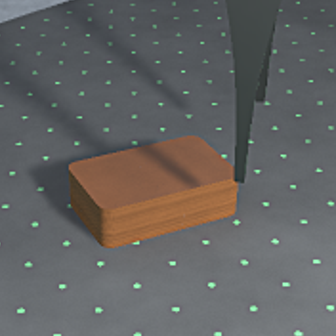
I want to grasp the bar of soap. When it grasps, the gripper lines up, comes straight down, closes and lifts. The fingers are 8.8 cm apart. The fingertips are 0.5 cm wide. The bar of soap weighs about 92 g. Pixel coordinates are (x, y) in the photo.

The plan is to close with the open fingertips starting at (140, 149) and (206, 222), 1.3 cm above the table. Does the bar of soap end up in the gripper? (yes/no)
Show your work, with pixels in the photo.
Way in: clear.
The fingers overlap it by 1.2 cm from their tips.
Width at the pads: 5.4 cm
Once gripped, the pads press on it head-on.
Weight: about 92 g
Center of mass: (152, 188), 1.2 cm horizontally from the middle of where it's gripped
The pads can hold that.
Answer: yes
